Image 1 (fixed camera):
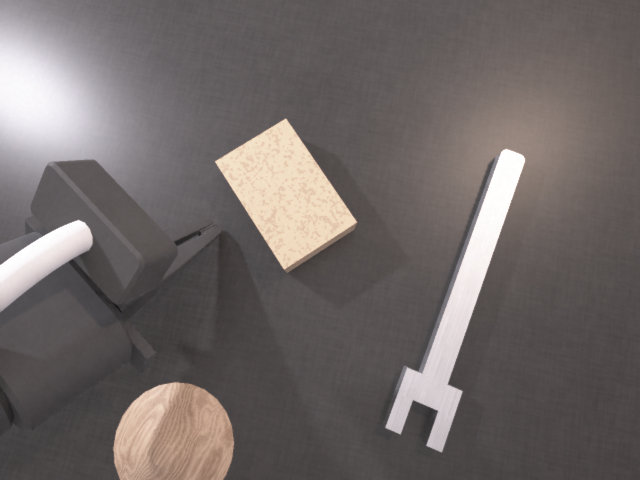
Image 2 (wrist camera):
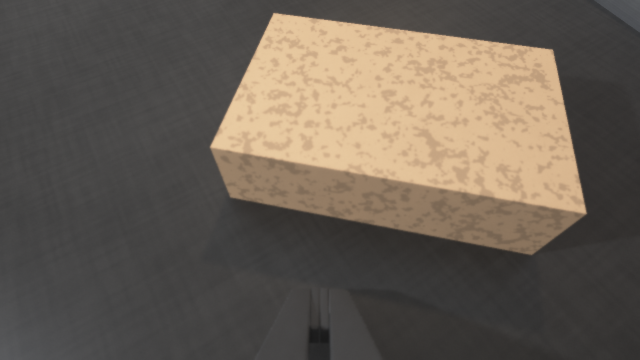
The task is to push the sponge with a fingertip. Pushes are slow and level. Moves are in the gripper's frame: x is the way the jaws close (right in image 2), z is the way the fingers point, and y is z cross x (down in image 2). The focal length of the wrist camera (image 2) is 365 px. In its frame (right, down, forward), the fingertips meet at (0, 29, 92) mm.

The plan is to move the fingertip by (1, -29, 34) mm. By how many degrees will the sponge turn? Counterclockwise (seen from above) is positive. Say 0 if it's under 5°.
-15
